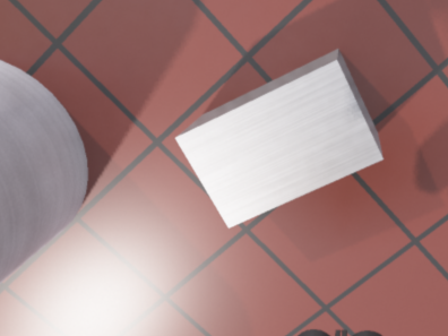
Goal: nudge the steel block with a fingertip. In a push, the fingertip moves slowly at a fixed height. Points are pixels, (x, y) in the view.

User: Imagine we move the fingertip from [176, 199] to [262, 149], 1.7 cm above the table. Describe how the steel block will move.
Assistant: It slides along with almost no turn.
